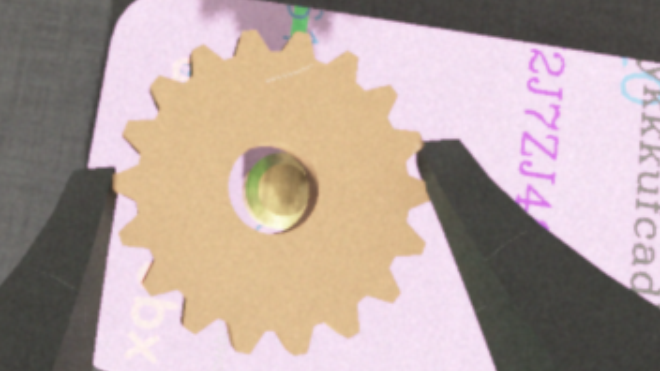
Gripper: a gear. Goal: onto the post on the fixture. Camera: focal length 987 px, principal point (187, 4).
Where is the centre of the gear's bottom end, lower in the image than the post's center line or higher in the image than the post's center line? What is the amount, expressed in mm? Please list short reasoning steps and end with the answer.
Leading end at (266, 189), post at (284, 189)
Gap along the axis ≈ 13.0 mm
Pushed straight on, it lands at (260, 191)
Its miss has a component of 1.6 px toward the bottom of the picture
Scale that way ≈ 6.22 px/mm
Offset = 1.6 / 6.22 = 0.3 mm
So: Lower, 0.3 mm

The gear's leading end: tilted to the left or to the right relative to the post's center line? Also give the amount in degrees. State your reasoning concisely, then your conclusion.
Leading end at (266, 189)
10 mm back along its center line: (276, 186)
If it were straight, that would be at (271, 187)
The difference has a component of 5.1 px to the right
At about 7.12 px/mm, that's 5.1 / 7.12 = 0.7 mm
Its rear end leans asin(0.7 / 10) = 4° that way, so its leading end points to the left
So: Left, 4 degrees
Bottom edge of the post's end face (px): (284, 216)
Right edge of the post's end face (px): (310, 189)
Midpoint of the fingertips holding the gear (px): (265, 165)
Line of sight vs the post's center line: 5 degrees
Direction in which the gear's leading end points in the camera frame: [-0.06, 0.22, 0.97]
